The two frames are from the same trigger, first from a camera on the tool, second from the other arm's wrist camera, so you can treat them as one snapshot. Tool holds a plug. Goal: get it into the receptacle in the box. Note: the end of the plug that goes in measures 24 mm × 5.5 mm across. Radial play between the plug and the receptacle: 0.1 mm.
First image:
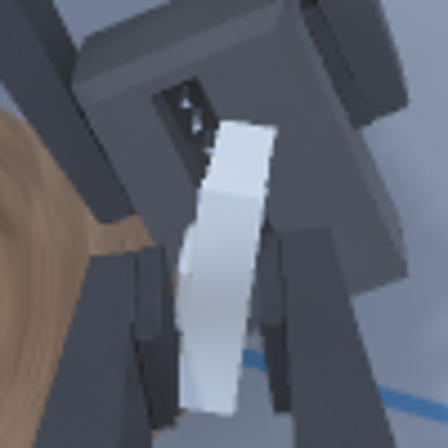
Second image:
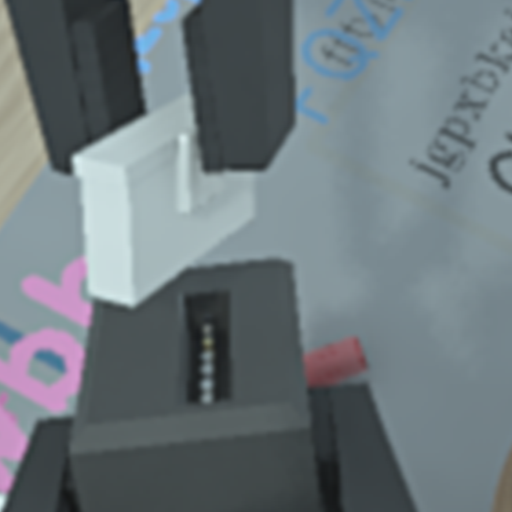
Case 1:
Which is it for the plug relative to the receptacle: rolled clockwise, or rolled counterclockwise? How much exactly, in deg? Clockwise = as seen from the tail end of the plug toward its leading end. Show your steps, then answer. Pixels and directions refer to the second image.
Across its leading end, its midline runs from (154, 250) to (197, 261)
Matched to the receptacle, that would run from (150, 256) to (201, 255)
So it's rolled about 31° clockwise
Answer: clockwise, 31°
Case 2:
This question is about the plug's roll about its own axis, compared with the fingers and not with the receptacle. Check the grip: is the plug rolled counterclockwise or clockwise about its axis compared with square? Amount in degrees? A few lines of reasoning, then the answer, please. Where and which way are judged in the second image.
Across its leading end, its midline runs from (154, 250) to (197, 261)
Square in the fingers, that would run from (151, 252) to (200, 258)
So it's rolled about 15° clockwise
Answer: clockwise, 15°
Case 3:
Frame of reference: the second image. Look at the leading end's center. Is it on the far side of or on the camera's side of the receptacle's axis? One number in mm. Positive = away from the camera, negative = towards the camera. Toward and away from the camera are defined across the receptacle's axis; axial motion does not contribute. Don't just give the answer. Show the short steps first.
The second image: leading end at (175, 255), receptacle at (205, 343)
The first image: leading end at (234, 224), receptacle at (219, 178)
Let g be the gap along the axis, d the offset away from the second image's camera, and s the offset to the right in the second image
s ≈ -1.8 mm
In the second image it looks 9.8 mm out along the axis: 0.87 g + 0.5 d = 9.8
In the first image it looks 1.8 mm across the axis (right is positive): 0.53 d - 0.85 s = 1.8
Solving: g = 11.0 mm, d = 0.5 mm
Answer: 0.5
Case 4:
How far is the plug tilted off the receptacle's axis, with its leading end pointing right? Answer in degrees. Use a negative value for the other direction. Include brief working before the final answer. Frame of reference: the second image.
Leading end at (175, 255)
10 mm back along its center line: (173, 168)
If it were straight, that would be at (163, 169)
The difference has a component of 10.0 px right
At about 9.69 px/mm, that's 10.0 / 9.69 = 1.0 mm
Its tail end leans asin(1.0 / 10) = 6° that way, so its leading end points left
Answer: -6
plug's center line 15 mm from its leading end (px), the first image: (217, 305)
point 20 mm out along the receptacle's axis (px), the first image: (214, 272)
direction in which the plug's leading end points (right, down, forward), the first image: [-0.03, -0.56, 0.83]
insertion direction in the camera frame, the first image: [-0.13, -0.53, 0.84]
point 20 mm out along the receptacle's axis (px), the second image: (182, 176)
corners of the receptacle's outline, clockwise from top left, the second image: (181, 294), (230, 289), (232, 399), (177, 406)
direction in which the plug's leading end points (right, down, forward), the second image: [-0.07, 0.83, 0.55]
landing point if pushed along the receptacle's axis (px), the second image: (188, 343)
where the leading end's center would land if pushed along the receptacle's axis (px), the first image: (235, 175)
